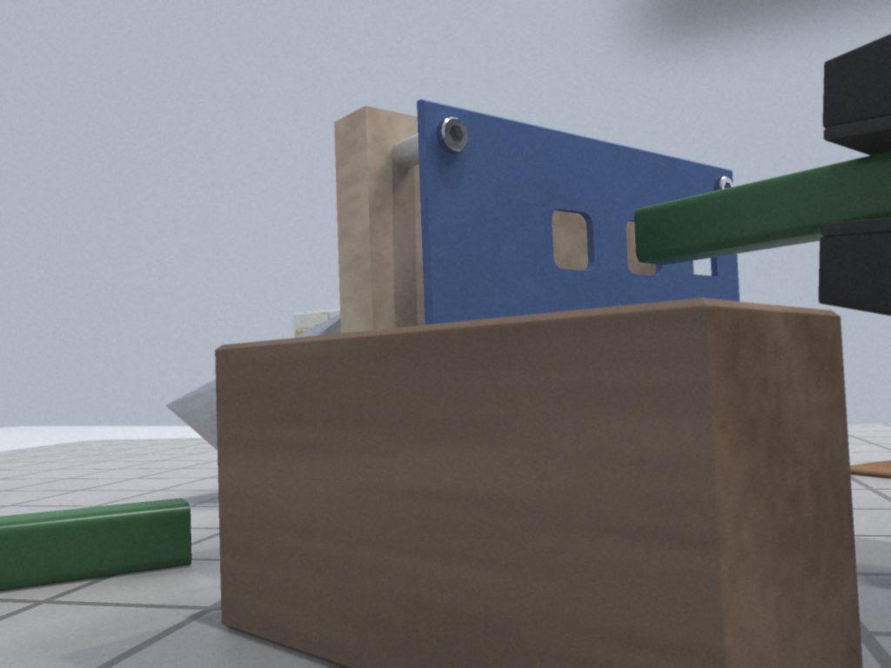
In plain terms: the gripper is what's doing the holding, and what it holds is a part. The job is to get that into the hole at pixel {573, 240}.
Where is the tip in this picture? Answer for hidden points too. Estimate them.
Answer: (652, 237)
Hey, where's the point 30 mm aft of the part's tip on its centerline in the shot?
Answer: (809, 206)
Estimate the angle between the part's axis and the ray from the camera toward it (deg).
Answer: 54 deg
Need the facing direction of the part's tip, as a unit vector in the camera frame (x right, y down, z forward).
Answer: [-0.62, 0.06, 0.78]
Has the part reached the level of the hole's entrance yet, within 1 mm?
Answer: no
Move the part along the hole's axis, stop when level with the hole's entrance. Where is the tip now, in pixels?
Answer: (603, 246)
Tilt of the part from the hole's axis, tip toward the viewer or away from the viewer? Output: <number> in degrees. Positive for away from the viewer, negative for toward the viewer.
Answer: 0
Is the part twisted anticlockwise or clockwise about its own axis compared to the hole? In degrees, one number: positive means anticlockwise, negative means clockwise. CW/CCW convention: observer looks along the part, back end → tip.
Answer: -1
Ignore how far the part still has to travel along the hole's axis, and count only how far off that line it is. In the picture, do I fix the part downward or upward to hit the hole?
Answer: Fix it upward in the picture.
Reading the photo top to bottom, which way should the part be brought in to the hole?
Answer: Toward the top
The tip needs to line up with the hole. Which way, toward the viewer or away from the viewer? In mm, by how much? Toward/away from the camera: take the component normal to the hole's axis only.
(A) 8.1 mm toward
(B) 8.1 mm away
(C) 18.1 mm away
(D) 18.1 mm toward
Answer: A
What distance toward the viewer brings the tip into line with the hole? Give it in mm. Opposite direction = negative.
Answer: 8.1
